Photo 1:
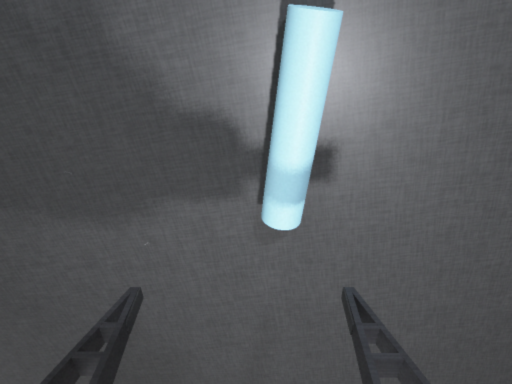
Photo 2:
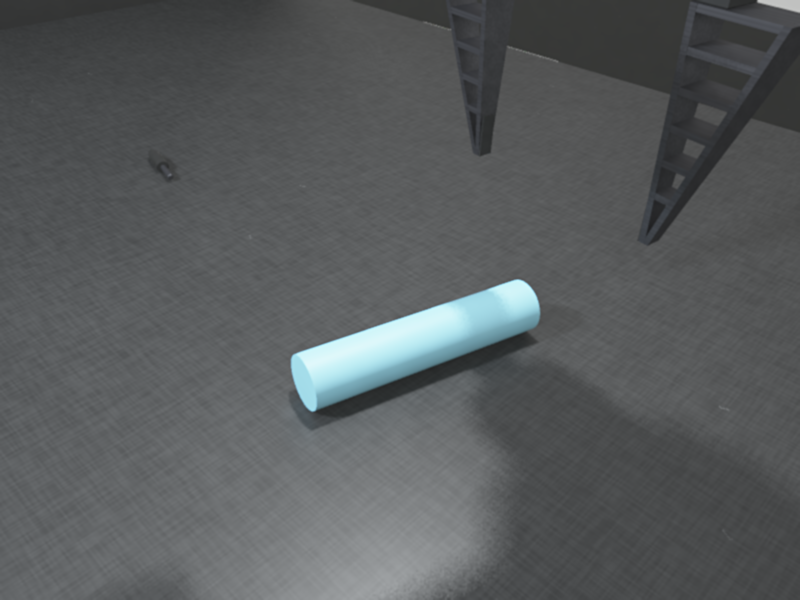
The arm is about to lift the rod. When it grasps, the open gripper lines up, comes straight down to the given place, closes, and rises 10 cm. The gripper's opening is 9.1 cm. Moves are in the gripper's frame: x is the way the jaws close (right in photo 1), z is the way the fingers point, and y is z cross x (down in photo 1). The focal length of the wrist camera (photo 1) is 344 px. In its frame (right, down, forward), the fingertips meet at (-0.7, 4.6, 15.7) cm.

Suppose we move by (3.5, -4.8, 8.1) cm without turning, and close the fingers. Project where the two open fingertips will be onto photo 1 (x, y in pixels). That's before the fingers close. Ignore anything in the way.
(228, 127) and (385, 126)

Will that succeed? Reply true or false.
true
